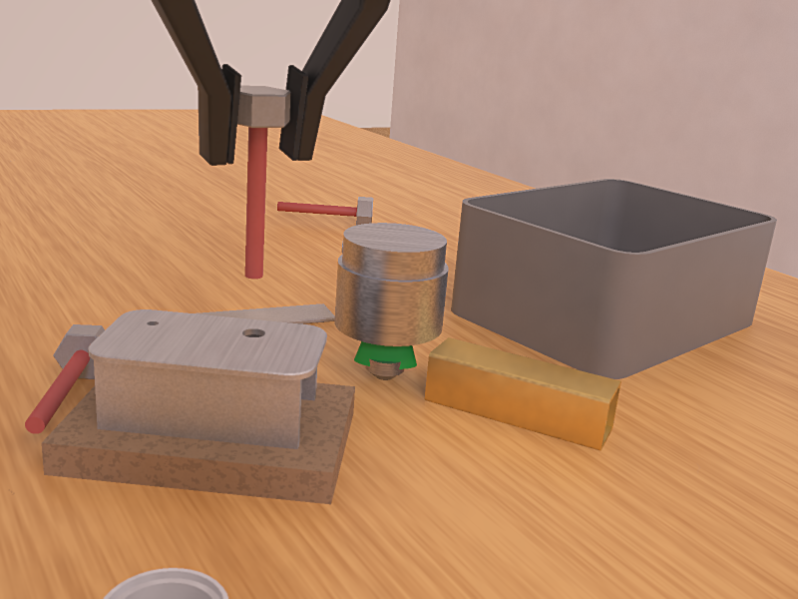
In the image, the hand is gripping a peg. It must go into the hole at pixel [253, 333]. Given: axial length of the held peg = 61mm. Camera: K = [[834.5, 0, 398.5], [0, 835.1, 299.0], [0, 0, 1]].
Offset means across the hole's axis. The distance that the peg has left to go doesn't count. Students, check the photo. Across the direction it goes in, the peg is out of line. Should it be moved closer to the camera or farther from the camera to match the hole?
Closer

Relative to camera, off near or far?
Far

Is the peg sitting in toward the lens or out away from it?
out
